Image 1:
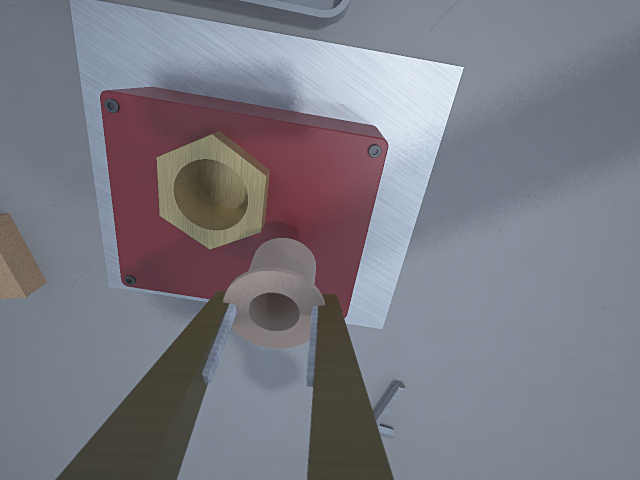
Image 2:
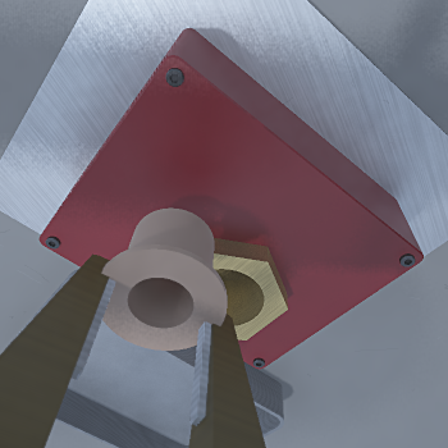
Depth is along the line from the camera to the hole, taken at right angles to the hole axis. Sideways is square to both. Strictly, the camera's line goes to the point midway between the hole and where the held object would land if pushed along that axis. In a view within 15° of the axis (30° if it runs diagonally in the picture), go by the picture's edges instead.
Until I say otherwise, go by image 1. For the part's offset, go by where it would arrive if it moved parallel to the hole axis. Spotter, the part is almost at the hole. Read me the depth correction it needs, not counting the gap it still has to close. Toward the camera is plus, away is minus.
+5.1 mm
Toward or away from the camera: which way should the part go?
Toward the camera
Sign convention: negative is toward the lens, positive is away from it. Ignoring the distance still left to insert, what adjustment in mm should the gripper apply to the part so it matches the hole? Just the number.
-5.1
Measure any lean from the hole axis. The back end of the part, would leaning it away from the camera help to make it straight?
No
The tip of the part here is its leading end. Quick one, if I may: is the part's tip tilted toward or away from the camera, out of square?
Toward
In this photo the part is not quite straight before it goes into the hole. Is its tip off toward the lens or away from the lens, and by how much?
Toward the lens, 4°
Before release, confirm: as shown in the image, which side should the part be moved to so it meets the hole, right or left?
Left
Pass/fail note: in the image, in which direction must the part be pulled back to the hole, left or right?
Left
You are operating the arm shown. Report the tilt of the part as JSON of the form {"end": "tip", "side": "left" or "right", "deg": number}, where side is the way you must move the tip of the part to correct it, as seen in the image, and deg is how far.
{"end": "tip", "side": "right", "deg": 3}
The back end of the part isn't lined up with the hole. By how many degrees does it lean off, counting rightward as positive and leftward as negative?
+3°
